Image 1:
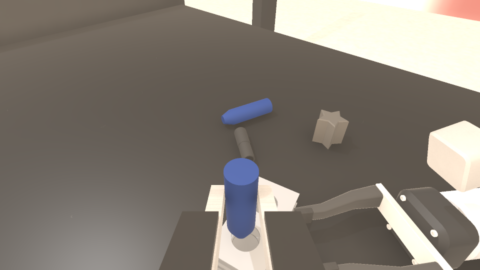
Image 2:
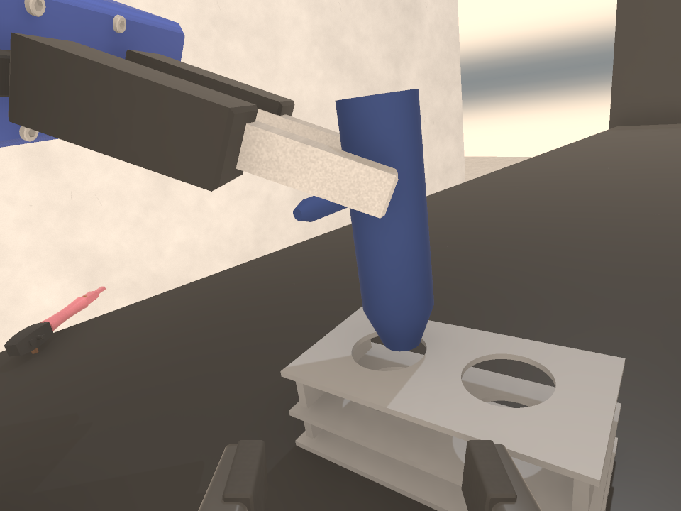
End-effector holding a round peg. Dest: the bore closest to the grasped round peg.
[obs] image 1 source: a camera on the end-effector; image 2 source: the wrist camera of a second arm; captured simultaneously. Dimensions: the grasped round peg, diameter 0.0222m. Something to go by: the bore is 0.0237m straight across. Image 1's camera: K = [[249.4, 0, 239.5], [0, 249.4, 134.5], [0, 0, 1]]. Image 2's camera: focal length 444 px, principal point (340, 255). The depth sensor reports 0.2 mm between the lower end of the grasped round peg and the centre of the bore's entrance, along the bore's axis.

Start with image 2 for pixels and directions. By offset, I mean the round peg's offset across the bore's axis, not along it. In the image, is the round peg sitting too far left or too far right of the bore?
Right
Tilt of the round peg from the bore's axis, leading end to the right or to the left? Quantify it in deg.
0.0 degrees
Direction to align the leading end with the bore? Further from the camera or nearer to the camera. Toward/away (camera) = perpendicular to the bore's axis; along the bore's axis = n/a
Nearer
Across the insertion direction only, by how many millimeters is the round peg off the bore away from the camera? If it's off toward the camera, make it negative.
+3.5 mm
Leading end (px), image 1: (240, 231)
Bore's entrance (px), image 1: (245, 236)
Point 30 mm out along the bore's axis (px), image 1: (246, 216)
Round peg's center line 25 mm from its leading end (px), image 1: (241, 215)
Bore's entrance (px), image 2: (388, 348)
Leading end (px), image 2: (401, 341)
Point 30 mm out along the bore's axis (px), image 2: (378, 260)
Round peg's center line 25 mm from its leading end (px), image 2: (394, 269)
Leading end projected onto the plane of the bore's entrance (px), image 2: (401, 341)
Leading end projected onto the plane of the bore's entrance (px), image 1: (240, 231)
